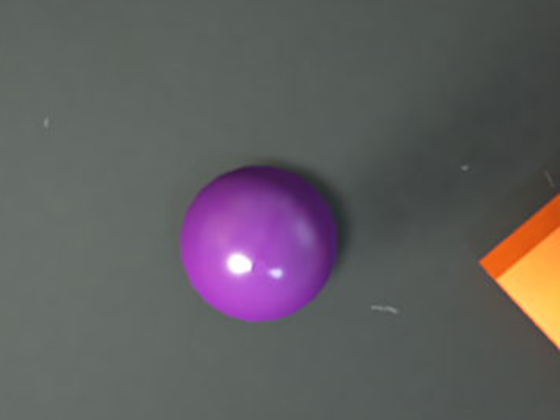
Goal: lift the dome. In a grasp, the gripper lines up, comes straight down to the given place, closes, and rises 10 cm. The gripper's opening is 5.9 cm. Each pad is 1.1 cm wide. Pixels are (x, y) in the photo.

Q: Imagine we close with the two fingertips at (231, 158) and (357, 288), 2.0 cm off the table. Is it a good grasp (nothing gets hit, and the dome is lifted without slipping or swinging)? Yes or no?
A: No
